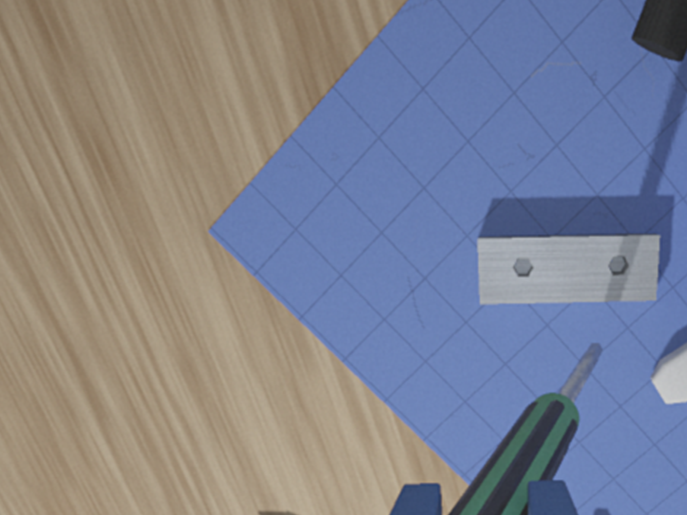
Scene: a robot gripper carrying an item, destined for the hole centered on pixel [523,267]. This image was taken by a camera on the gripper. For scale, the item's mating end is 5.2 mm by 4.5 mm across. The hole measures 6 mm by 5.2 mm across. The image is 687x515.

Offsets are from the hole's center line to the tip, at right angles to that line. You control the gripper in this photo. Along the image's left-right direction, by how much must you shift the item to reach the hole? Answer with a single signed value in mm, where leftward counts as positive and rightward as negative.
+23 mm
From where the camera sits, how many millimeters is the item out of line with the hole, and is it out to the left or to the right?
23 mm, to the right
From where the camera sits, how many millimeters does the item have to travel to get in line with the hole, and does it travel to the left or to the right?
23 mm, to the left
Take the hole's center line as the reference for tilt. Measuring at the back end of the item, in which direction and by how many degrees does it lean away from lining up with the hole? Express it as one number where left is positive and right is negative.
+15°
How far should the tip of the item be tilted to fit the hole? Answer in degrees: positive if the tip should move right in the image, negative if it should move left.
-15°
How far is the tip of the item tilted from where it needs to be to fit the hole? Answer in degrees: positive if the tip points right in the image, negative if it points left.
+15°
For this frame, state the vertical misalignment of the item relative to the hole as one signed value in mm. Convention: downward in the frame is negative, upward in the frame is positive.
-25 mm
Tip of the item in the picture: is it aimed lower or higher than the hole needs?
higher
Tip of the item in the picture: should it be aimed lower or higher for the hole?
lower
